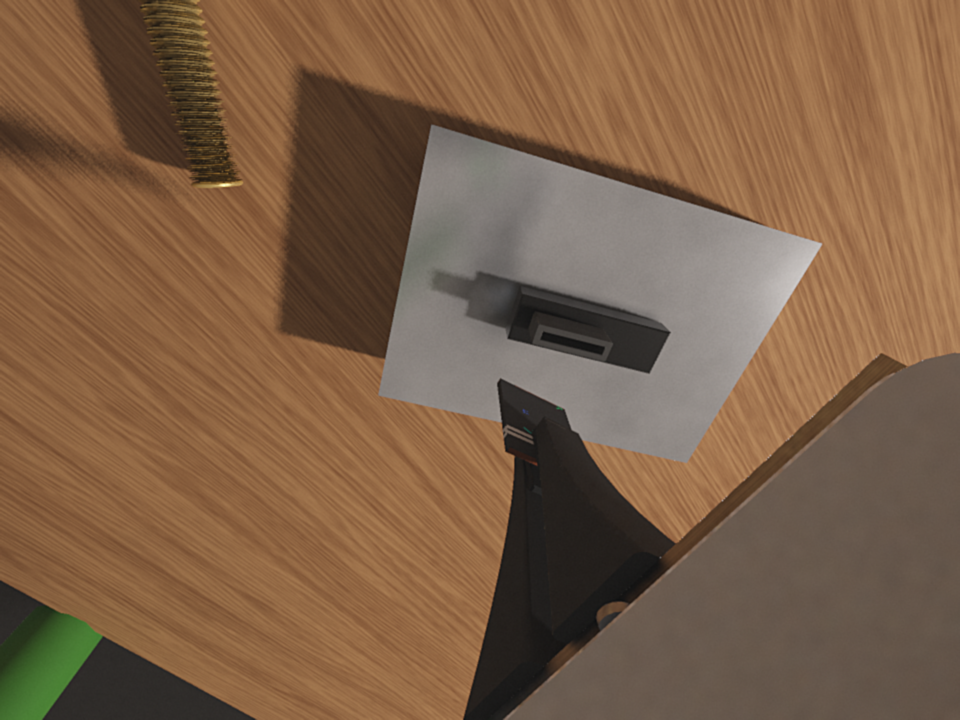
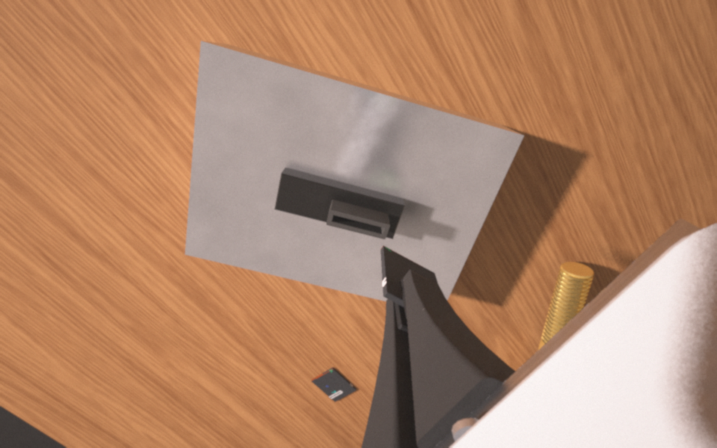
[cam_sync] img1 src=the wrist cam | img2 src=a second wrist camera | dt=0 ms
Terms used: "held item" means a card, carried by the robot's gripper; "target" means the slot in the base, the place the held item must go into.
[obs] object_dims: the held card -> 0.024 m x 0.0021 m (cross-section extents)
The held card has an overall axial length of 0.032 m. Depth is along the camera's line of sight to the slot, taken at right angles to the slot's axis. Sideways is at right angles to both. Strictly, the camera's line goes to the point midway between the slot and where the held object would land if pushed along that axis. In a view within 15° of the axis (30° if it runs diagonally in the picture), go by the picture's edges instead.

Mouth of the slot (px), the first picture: (572, 343)
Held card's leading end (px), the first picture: (531, 396)
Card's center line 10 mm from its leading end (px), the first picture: (535, 414)
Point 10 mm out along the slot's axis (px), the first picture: (578, 355)
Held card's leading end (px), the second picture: (407, 261)
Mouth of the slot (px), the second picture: (358, 224)
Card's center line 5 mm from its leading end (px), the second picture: (409, 267)
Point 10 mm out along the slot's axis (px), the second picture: (357, 234)
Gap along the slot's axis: 36.0 mm
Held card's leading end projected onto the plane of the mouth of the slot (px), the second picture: (399, 222)
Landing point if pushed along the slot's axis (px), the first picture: (520, 346)

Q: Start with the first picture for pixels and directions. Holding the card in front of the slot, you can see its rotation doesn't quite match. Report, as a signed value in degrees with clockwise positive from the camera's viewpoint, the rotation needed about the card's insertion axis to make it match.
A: -15 degrees

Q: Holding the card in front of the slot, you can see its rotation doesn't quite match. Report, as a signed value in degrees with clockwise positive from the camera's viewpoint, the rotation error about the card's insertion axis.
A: +15 degrees

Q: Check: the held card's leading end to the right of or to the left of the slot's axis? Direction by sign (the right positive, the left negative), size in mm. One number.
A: -19.2

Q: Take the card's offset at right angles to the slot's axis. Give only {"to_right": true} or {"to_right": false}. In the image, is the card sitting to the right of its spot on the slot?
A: {"to_right": false}

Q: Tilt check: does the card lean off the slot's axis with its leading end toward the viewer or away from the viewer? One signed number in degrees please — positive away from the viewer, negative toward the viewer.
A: -2
